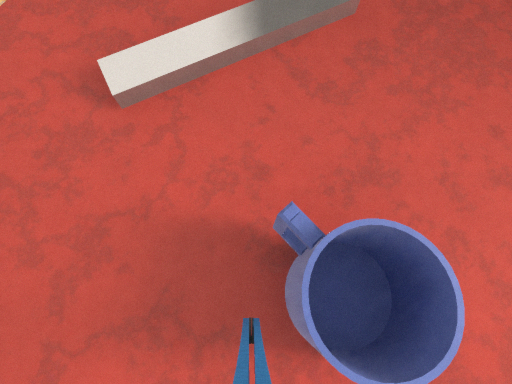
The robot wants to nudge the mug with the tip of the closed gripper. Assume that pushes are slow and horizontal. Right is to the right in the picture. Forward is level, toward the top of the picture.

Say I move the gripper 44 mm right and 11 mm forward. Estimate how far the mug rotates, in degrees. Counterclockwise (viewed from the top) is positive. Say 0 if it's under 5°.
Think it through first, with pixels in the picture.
The push goes from (251, 320) to (328, 299).
In the picture, it goes mostly right.
The center of mass is at (346, 288). Projected to the push's height, it's at (358, 288).
The push's line passes through the center of mass.
Pushing right, through the center of mass, slides it with almost no turn.
Answer: 0

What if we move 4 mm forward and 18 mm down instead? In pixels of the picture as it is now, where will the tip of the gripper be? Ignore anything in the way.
(251, 310)

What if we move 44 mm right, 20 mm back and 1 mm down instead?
(332, 361)

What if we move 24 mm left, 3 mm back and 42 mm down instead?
(216, 318)

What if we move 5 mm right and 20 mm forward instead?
(260, 283)
